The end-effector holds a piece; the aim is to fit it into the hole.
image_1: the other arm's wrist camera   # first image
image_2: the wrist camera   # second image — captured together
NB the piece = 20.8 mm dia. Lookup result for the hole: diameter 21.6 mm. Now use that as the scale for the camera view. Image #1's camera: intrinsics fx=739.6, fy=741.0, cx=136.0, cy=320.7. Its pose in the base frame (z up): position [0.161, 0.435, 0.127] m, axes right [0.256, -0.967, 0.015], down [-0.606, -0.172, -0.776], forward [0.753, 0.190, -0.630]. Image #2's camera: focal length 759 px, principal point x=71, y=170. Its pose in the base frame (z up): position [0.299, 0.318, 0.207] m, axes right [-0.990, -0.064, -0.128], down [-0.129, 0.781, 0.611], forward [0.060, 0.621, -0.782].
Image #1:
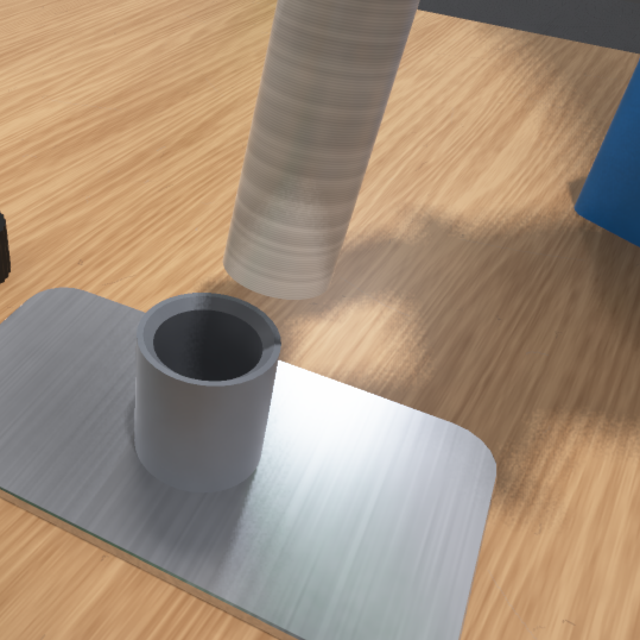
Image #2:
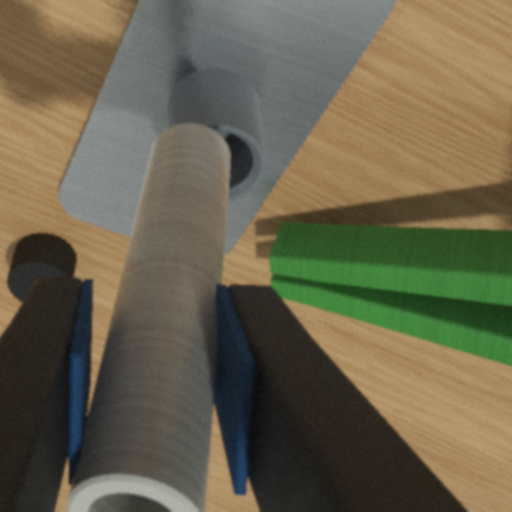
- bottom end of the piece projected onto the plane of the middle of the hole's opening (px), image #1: x=268, y=318
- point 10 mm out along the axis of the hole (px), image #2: x=215, y=188
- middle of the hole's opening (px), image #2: x=214, y=166
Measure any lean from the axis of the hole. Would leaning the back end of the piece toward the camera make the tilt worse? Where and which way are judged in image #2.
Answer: Yes
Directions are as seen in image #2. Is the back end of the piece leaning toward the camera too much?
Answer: Yes
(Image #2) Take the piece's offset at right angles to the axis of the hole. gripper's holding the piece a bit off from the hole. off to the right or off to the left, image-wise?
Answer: to the left
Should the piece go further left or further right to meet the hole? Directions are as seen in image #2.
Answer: right
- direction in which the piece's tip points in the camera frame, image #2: [0.21, -0.53, 0.82]
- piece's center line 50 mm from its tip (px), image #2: x=171, y=282
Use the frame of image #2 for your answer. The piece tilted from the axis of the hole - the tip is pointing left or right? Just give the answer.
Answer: right
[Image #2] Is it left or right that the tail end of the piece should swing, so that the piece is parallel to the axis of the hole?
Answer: right
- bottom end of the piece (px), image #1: x=276, y=269
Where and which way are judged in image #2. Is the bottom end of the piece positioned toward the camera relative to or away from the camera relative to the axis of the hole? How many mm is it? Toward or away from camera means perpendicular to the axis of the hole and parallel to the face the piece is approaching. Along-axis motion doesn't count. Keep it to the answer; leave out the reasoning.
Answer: toward, 12.0 mm
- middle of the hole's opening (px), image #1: x=208, y=335
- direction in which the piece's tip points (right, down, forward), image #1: [-0.11, 0.81, 0.57]
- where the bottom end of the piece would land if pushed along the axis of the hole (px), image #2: x=190, y=131
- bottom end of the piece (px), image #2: x=190, y=157
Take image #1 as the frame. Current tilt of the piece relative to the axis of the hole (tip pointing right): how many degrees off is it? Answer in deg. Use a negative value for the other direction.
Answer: -5
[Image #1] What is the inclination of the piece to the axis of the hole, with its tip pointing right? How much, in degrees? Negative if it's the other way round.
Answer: -5
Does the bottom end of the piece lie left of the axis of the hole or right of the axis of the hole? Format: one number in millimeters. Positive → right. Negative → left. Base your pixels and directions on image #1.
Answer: 11.2
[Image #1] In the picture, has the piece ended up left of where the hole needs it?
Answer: No
